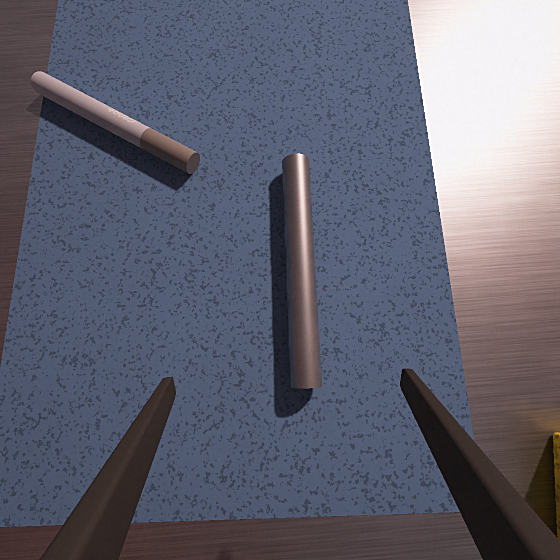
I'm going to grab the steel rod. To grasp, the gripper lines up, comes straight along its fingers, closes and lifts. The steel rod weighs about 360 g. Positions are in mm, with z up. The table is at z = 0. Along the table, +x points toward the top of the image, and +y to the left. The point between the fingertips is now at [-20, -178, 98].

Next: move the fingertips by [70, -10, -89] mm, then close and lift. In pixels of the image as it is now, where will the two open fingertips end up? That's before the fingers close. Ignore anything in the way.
[240, 262] and [358, 258]

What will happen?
It's held firmly, and lifts cleanly.
